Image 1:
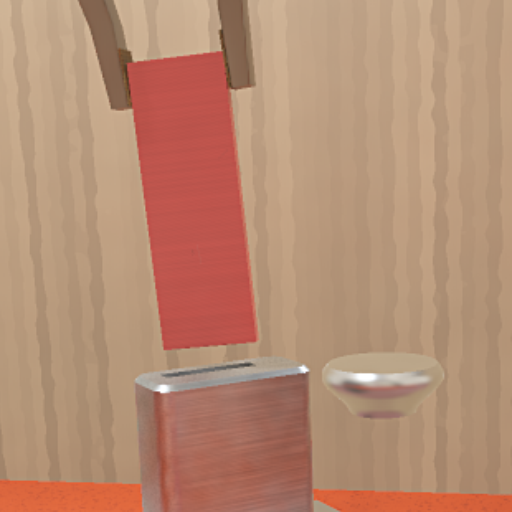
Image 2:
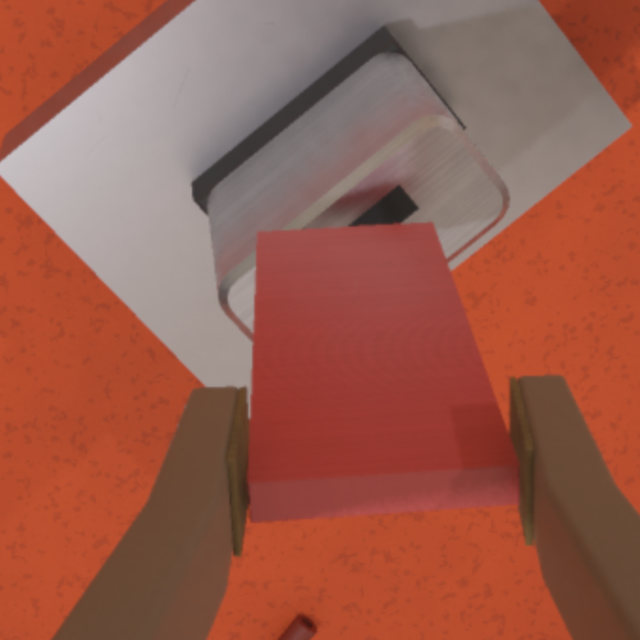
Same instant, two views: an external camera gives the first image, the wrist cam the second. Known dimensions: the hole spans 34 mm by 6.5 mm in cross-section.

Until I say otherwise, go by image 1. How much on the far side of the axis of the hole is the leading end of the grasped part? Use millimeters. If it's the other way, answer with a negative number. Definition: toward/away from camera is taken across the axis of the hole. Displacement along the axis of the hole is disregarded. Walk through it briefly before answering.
Image 1: tip at (211, 345), hole at (209, 369)
Image 2: tip at (345, 240), hole at (341, 251)
Let g be the gap along the axis, d the offset away from image 1's camera, and s the offset to the right in image 1
s ≈ 1.2 mm
In image 1 it looks 8.5 mm out along the axis: 0.98 g + 0.2 d = 8.5
In image 2 it looks -1.7 mm out along the axis: 0.38 g - 0.92 d + 0.06 s = -1.7
Solving: g = 7.6 mm, d = 5.1 mm
=> 5.1
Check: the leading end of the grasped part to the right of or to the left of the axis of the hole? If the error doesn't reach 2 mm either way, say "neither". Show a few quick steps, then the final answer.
Tip at (211, 345), hole at (209, 369)
Gap along the axis ≈ 7.6 mm
Pushed straight in, it lands at (212, 366)
Its miss has a component of 3.6 px right
Scale that way ≈ 2.9 px/mm
Offset = 3.6 / 2.9 = 1.2 mm
=> neither
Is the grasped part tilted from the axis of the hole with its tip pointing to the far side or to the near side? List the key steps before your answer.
If it were straight, the grasped part would be seen about 80° from end-on
It's seen about 83° from end-on
Its back end leans 83 - 80 = 3° to the far side, so its tip points to the near side
=> Near side
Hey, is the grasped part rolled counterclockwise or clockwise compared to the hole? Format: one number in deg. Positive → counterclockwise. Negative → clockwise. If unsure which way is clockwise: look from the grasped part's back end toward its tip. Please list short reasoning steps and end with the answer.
Across its tip, its midline runs from (165, 349) to (257, 341)
Matched to the hole, that would run from (167, 352) to (253, 338)
So it's rolled about 36° clockwise
=> -36
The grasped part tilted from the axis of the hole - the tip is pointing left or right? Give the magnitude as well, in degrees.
Right, 4°
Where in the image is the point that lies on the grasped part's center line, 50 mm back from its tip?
(193, 200)
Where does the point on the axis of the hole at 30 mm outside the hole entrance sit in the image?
(204, 283)
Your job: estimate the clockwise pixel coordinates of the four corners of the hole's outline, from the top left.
(159, 374), (248, 362), (257, 365), (166, 377)
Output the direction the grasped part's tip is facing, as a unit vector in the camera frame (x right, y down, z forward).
[0.10, 0.98, 0.17]
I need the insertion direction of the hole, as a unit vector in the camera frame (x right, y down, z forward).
[0.03, 0.98, 0.22]
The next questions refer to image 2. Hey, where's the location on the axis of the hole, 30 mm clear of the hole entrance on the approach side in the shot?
(363, 312)
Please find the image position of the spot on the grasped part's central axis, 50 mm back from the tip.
(361, 343)
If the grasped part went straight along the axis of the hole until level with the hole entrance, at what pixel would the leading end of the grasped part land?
(340, 226)
